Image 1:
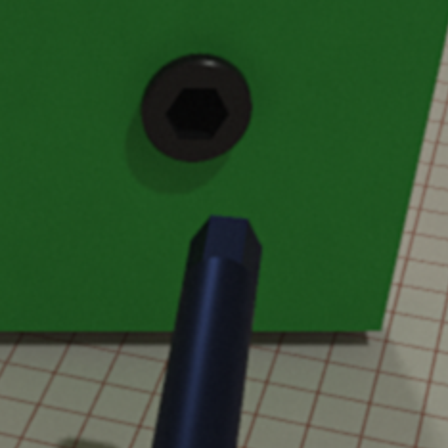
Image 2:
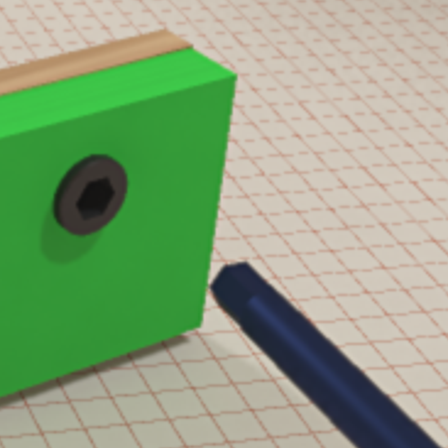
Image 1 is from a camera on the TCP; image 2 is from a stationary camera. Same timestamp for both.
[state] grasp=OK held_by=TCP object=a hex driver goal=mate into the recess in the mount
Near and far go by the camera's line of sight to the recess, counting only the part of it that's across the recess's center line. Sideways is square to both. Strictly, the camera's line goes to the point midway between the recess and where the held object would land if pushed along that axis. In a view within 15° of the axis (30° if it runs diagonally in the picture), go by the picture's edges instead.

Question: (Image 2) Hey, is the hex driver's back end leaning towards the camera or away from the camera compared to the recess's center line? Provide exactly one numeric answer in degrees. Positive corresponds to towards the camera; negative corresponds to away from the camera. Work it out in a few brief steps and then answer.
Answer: Tip at (229, 280)
30 mm back along its center line: (336, 386)
If it were straight, that would be at (363, 377)
The difference has a component of 13.9 px towards the camera
At about 3.63 px/mm, that's 13.9 / 3.63 = 3.8 mm
Its back end leans asin(3.8 / 30) = 7° that way, so its tip points away from the camera
Answer: 7
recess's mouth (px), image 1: (197, 114)
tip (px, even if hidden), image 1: (226, 241)
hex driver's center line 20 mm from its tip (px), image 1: (210, 341)
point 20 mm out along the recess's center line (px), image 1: (208, 191)
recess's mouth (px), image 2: (95, 198)
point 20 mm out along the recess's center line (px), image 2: (167, 251)
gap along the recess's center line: 34.1 mm
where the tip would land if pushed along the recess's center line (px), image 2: (101, 188)
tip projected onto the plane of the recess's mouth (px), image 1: (205, 102)

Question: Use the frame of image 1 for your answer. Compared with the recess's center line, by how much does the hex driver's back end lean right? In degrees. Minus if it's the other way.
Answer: -10

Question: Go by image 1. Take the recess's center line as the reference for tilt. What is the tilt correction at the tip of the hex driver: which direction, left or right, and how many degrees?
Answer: Left, 10°
